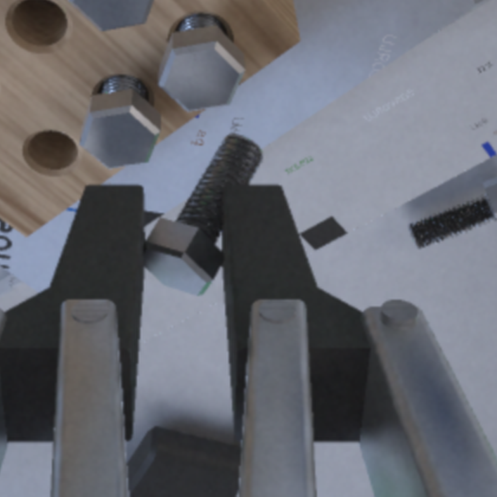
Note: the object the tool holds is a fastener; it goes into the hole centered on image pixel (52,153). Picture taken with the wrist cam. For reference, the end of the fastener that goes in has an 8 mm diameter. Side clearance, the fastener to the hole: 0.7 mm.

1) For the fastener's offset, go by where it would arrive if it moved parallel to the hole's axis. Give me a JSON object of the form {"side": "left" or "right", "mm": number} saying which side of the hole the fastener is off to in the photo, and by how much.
{"side": "right", "mm": 34.8}
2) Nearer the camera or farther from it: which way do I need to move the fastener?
Farther from it.
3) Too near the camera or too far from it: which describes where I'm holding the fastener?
Too near the camera.
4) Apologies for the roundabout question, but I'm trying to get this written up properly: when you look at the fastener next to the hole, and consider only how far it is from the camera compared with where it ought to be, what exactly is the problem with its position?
It's too close to the camera
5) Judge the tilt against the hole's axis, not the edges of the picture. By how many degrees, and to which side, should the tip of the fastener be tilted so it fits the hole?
25.6° to the left
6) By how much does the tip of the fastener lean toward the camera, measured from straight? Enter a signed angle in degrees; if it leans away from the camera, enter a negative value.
19.2°
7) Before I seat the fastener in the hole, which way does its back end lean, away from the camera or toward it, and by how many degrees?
Away from the camera, by 19.2 degrees.
